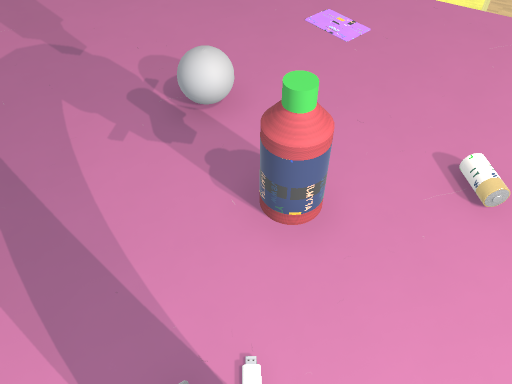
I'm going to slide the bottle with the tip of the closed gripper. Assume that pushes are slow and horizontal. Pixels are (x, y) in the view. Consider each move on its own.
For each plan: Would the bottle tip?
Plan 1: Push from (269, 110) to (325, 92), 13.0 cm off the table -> Yes.
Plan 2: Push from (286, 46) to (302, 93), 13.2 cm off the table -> Yes.
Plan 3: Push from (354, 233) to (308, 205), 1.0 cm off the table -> No.
